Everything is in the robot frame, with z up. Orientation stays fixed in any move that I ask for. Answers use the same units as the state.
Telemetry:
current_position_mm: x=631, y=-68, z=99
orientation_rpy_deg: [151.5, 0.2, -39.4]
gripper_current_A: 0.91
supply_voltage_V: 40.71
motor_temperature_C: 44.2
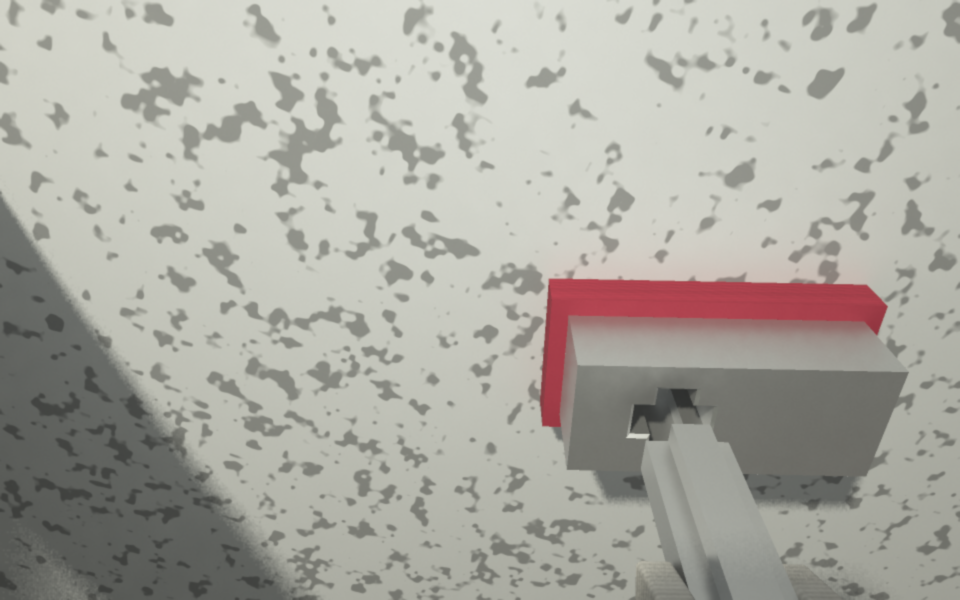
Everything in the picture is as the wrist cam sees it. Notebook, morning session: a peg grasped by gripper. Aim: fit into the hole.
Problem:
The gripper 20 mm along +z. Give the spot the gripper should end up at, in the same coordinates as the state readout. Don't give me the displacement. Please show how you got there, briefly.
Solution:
Now at x=631, y=-68, z=99
Move by x=0, y=0, z=20
x: 631 + 0 = 631
y: -68 + 0 = -68
z: 99 + 20 = 119
So: x=631, y=-68, z=119
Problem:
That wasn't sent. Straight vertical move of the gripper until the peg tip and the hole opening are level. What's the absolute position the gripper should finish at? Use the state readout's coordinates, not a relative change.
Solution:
x=631, y=-68, z=84
